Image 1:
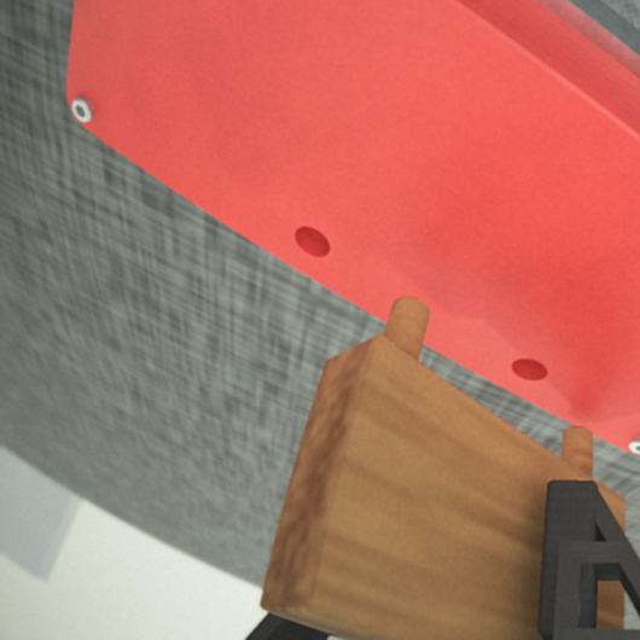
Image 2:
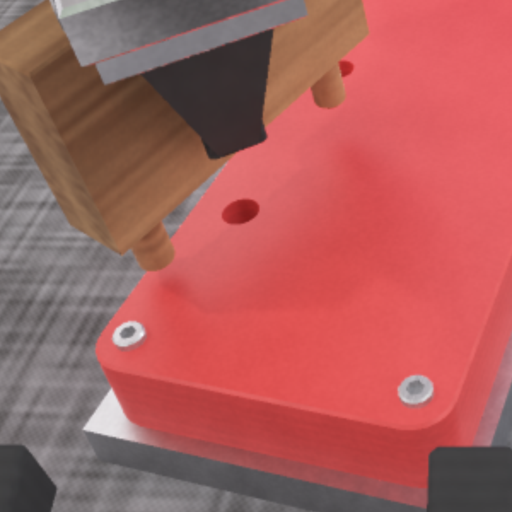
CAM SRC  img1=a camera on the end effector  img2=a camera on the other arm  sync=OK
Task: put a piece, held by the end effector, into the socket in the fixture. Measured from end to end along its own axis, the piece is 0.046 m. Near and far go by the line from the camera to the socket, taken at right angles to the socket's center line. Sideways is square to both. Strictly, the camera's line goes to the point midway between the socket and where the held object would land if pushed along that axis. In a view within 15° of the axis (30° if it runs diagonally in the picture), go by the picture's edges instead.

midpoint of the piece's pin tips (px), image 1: (504, 377)
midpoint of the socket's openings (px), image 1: (423, 309)
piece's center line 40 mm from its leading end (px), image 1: (475, 623)
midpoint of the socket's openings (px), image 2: (293, 134)
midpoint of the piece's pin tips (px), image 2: (250, 174)
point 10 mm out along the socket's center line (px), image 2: (282, 90)
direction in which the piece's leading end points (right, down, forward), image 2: [0.11, 0.73, 0.67]
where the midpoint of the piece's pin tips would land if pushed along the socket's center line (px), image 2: (256, 194)
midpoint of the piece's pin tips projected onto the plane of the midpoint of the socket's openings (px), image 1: (510, 356)
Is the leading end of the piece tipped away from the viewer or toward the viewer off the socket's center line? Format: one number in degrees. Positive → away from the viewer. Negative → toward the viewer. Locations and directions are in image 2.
5
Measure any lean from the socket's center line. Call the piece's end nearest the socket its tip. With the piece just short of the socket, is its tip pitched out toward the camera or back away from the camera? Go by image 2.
Back away from the camera
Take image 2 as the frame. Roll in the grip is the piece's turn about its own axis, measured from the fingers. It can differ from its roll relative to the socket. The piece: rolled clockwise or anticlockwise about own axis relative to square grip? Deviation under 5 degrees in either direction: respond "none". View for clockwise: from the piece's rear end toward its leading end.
anticlockwise
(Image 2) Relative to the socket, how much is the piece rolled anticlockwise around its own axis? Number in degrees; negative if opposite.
-18
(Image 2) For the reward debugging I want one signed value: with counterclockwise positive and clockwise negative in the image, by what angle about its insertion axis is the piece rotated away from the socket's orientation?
-18°
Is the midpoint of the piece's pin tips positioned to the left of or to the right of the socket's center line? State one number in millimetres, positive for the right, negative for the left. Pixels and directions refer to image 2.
-9.0
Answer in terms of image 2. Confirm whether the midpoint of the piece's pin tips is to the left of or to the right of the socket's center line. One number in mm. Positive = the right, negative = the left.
-9.0
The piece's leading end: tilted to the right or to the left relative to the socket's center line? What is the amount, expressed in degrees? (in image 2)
right, 2 degrees
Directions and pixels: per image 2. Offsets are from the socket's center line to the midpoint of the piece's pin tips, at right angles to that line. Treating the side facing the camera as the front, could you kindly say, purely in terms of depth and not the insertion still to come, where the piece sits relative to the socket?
In front of it
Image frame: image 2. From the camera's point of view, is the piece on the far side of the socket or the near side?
The near side
